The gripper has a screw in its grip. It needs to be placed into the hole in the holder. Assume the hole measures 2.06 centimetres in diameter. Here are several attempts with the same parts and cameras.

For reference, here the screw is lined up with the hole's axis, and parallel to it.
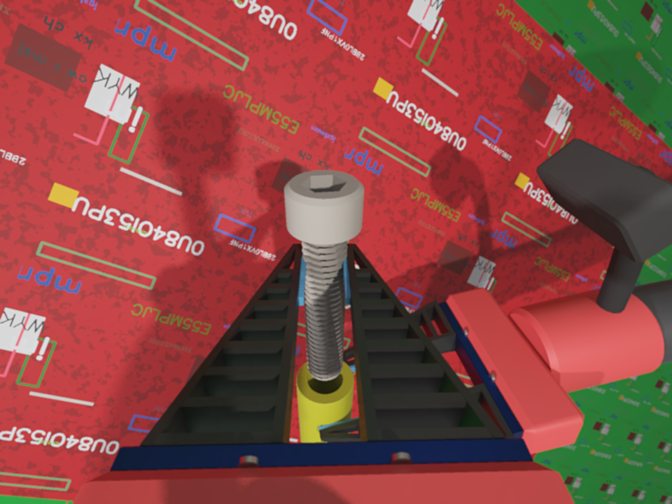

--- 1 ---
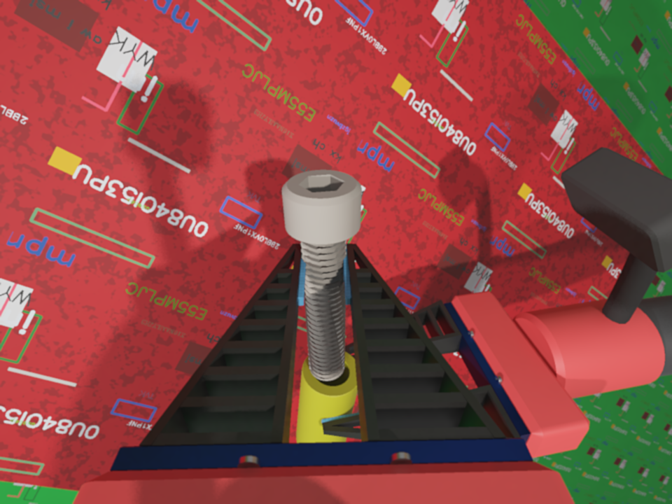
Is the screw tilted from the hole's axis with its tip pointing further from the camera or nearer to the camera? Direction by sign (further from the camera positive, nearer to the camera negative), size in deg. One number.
+1

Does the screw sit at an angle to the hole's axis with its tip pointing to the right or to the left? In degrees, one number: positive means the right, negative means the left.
+6

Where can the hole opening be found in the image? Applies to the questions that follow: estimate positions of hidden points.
[331, 370]

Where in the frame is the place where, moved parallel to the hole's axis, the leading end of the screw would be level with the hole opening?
[326, 369]
